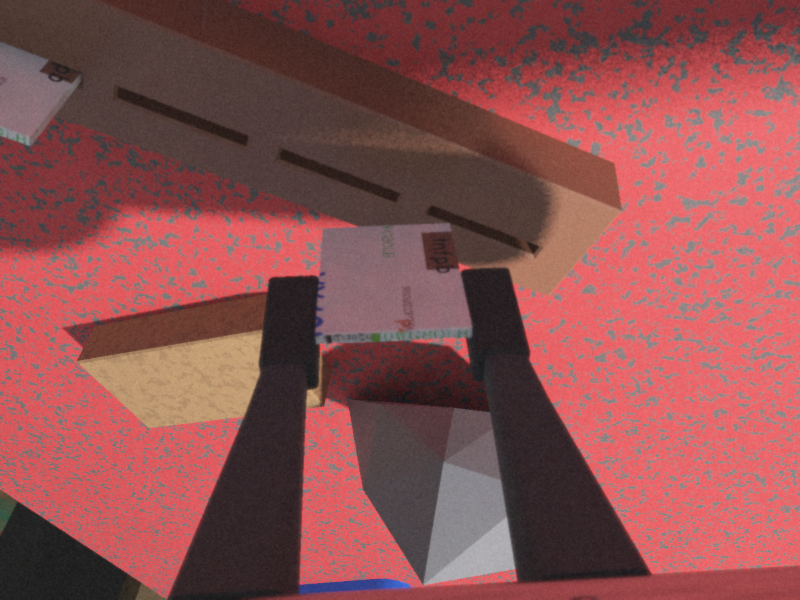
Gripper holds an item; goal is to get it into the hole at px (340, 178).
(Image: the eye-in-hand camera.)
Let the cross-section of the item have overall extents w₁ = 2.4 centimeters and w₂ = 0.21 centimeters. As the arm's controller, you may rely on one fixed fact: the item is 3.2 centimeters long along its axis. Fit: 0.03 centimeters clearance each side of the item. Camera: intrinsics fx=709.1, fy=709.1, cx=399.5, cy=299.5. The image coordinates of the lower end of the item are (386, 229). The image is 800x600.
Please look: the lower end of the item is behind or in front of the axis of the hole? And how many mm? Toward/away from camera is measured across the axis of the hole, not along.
1.8 mm behind
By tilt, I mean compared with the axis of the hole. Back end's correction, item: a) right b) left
b
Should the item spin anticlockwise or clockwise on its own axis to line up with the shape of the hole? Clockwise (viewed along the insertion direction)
clockwise
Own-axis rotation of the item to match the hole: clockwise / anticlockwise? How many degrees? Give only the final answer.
23 deg clockwise
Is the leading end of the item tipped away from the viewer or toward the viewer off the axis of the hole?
away
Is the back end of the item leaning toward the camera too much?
Yes
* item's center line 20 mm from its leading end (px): (390, 291)
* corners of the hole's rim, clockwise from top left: (281, 150), (400, 195), (395, 204), (278, 160)
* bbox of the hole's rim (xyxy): [278, 150, 400, 204]
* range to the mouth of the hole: 14.1 cm
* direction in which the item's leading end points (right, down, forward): [-0.05, -0.59, 0.81]
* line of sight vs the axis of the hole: 40 deg
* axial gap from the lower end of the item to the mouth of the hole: 9.5 mm
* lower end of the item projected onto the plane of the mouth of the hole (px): (392, 197)
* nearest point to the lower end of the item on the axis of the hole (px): (331, 210)
